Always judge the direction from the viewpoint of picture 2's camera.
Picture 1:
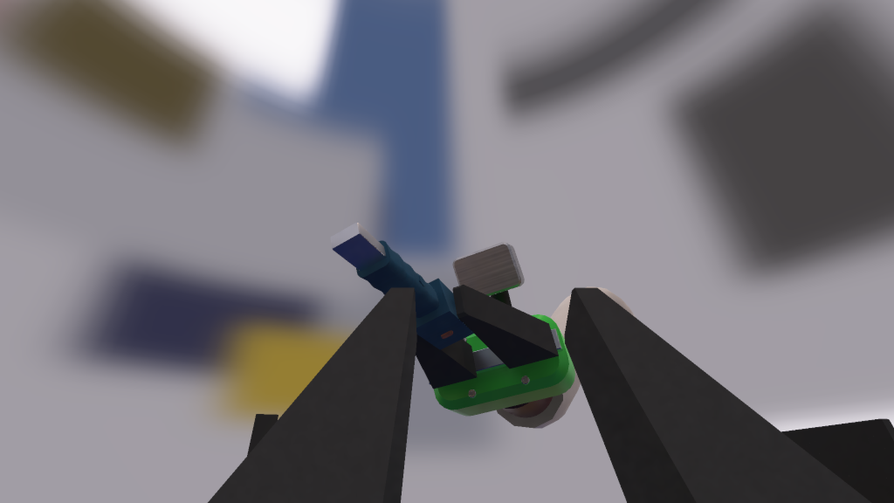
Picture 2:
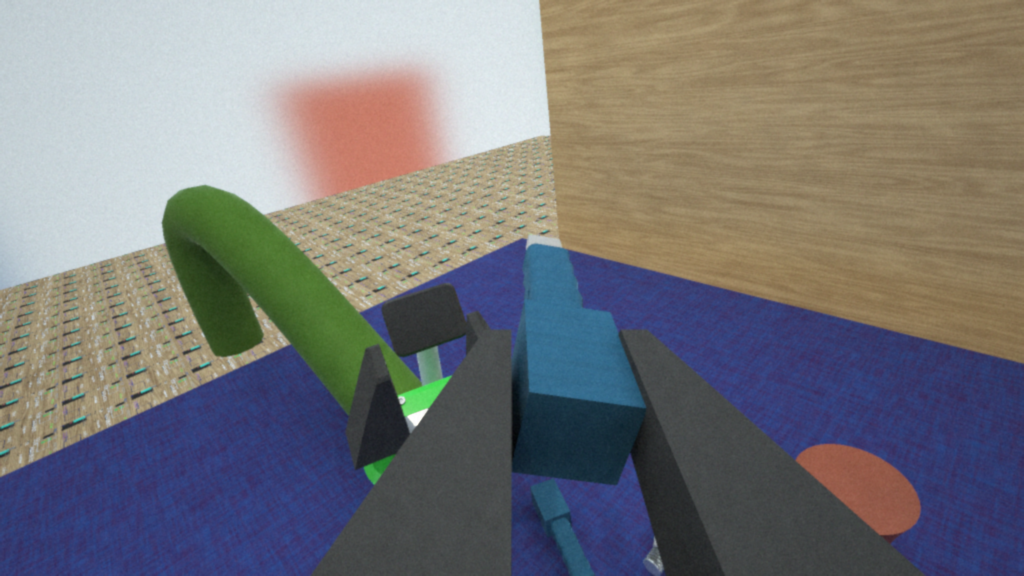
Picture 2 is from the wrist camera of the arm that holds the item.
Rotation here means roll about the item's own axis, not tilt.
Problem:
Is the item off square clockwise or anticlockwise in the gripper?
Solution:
clockwise

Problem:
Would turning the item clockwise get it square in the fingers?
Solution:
no
